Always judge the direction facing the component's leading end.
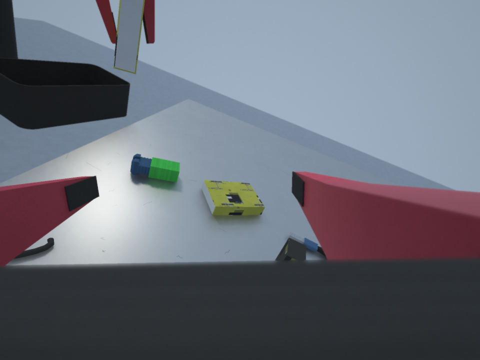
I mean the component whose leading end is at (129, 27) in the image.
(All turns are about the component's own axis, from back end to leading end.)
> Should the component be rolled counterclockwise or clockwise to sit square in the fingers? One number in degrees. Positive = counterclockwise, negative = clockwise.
18
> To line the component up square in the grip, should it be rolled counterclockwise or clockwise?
counterclockwise
